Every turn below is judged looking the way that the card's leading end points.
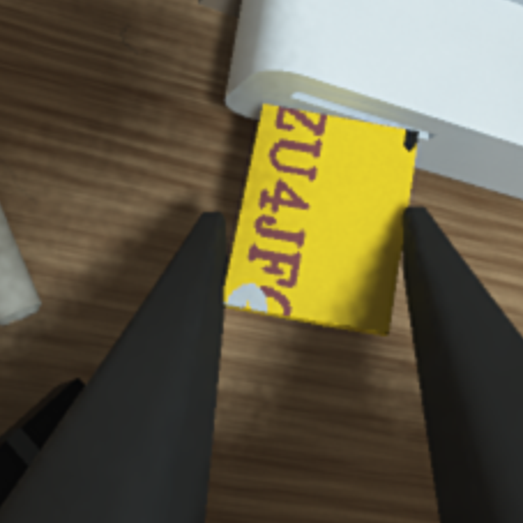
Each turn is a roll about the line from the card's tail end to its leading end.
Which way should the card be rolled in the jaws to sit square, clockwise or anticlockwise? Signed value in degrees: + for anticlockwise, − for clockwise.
4
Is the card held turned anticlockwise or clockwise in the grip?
clockwise
